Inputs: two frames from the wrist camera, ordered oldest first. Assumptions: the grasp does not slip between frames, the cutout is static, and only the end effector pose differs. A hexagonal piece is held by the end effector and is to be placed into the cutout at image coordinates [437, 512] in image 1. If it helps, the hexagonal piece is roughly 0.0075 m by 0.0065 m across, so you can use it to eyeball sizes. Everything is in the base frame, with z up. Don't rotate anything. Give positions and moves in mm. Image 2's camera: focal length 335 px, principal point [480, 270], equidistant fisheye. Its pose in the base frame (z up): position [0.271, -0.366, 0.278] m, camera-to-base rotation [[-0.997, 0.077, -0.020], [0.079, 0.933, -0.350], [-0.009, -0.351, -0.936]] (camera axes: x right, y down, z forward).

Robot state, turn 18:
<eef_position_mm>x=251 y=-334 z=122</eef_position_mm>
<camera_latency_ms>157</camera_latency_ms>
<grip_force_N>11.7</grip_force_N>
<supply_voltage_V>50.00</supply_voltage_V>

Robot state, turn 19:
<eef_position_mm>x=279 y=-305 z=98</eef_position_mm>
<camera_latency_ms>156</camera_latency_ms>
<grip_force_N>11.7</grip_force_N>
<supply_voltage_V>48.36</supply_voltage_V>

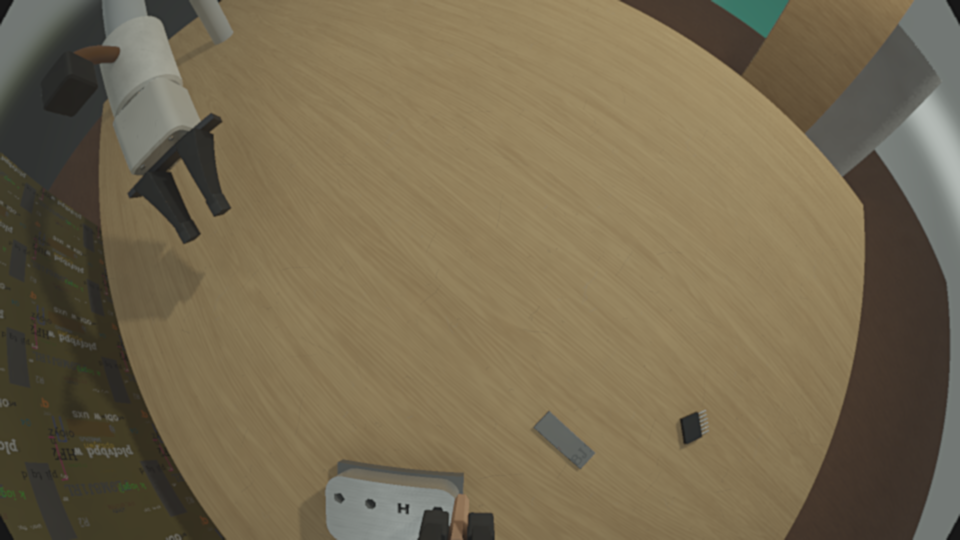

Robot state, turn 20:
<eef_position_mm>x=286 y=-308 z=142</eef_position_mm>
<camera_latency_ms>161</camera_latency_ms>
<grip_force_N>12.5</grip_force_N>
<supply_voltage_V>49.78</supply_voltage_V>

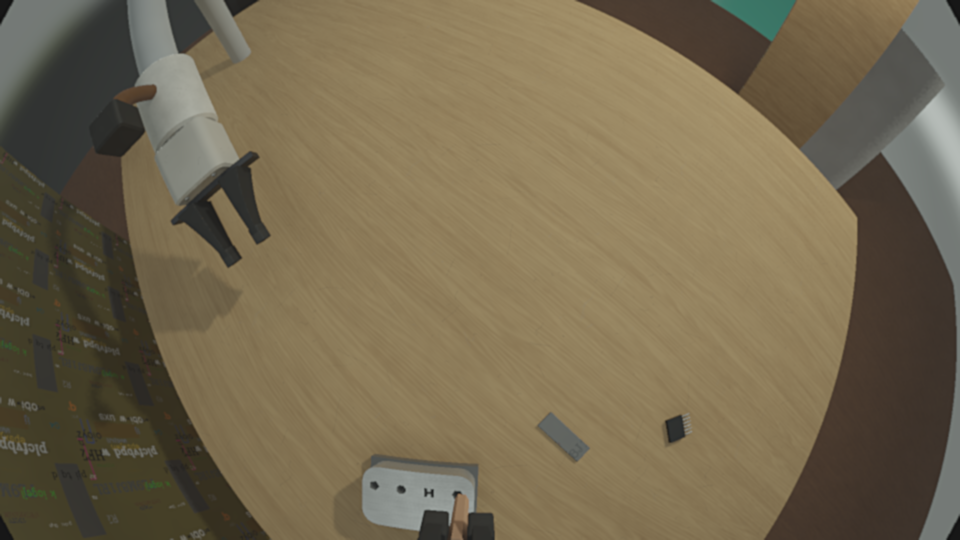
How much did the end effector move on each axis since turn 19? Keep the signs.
x=7 y=-3 z=44

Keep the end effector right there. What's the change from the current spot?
x=0 y=0 z=0

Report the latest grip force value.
12.5 N
